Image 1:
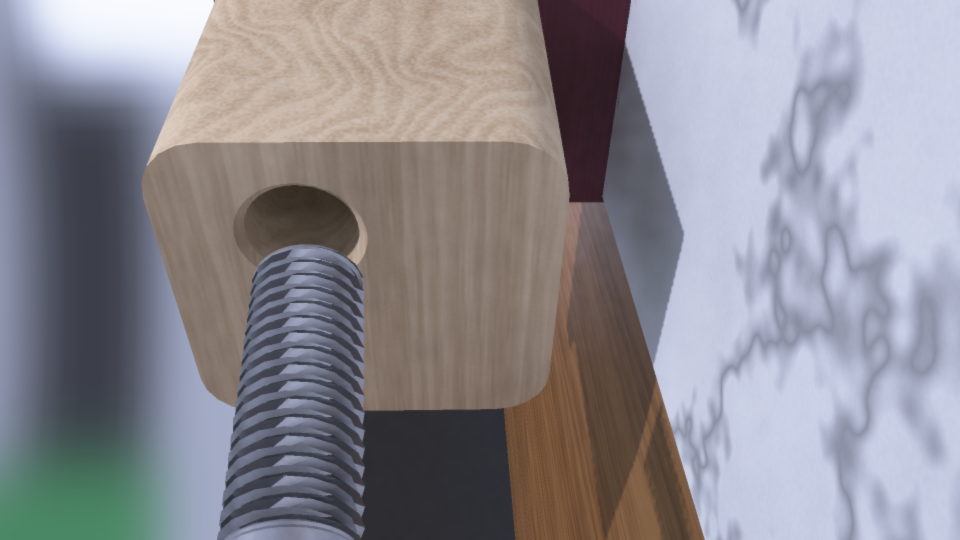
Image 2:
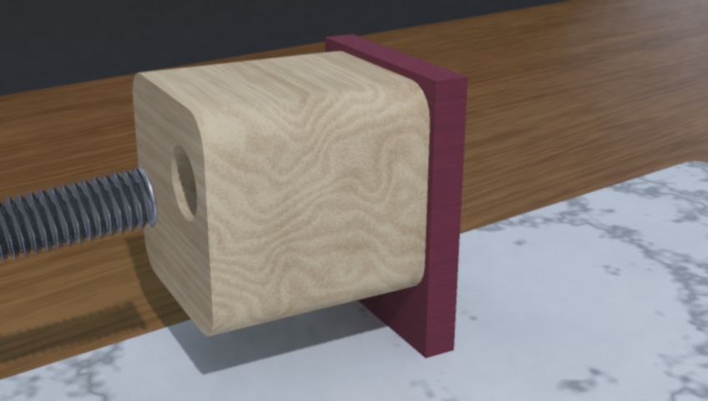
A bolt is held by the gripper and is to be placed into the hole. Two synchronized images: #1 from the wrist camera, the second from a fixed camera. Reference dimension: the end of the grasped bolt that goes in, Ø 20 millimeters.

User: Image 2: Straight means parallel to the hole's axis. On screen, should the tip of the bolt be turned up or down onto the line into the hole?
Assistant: down
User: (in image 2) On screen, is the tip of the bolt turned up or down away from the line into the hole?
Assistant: up
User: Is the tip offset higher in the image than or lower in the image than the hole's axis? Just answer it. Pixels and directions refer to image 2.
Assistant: lower
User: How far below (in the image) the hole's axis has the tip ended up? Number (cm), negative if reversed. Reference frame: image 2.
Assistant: 0.21
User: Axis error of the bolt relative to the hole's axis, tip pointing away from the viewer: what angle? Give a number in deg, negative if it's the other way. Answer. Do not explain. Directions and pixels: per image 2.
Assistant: -1
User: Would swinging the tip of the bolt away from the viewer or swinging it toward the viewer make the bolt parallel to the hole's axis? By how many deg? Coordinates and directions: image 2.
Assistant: away, 1 degree
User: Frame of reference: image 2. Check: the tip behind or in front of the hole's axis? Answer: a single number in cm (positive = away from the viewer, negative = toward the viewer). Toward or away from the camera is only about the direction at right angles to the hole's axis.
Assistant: 0.18
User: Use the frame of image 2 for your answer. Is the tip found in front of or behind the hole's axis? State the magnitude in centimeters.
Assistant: behind, 0.18 cm
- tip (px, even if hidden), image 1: (308, 282)
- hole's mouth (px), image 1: (300, 236)
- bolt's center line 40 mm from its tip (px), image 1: (295, 475)
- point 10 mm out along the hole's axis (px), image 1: (294, 273)
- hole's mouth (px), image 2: (183, 183)
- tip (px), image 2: (148, 196)
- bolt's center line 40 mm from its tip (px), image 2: (17, 226)
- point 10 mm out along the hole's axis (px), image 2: (153, 188)
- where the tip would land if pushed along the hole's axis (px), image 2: (183, 190)
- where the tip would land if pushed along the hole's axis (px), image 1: (315, 239)
